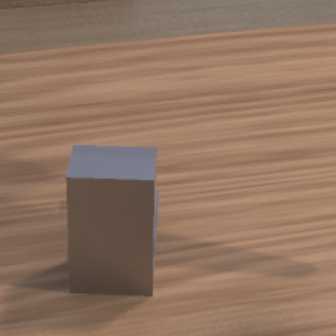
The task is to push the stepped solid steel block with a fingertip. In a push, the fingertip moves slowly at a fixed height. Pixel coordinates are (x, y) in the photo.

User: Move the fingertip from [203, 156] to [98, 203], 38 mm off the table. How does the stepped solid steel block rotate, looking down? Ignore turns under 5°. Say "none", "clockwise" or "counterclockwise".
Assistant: clockwise
